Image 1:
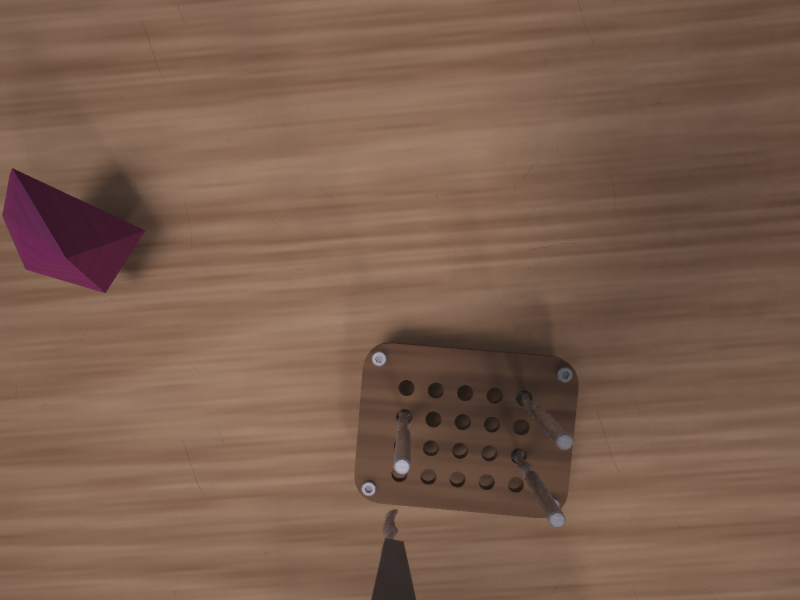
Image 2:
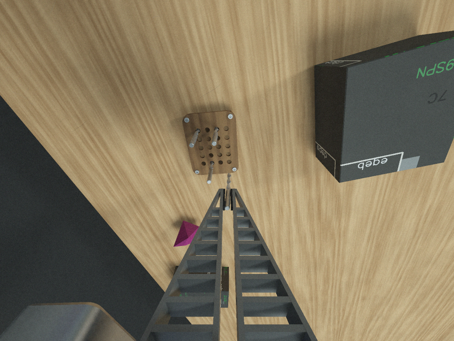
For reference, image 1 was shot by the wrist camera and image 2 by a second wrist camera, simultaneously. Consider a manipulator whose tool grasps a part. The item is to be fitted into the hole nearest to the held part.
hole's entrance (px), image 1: (399, 474)
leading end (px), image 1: (391, 513)
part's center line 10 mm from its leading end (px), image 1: (390, 532)
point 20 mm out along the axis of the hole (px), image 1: (397, 504)
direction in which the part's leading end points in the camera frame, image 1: [0.01, 0.00, 1.00]
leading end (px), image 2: (229, 174)
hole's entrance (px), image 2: (229, 161)
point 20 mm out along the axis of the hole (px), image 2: (229, 170)
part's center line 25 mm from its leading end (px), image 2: (228, 188)
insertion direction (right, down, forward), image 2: [0.01, -0.52, 0.85]
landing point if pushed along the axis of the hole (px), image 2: (229, 163)
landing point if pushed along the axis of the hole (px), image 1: (394, 474)
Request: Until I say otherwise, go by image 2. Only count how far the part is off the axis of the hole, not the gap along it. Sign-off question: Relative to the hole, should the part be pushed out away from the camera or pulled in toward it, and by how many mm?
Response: In toward the camera, 2 mm
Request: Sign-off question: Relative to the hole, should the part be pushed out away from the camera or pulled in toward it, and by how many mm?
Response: In toward the camera, 2 mm
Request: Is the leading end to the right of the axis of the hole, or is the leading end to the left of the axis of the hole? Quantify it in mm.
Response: 1 mm right
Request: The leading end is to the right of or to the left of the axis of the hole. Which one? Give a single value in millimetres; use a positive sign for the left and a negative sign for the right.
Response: -1
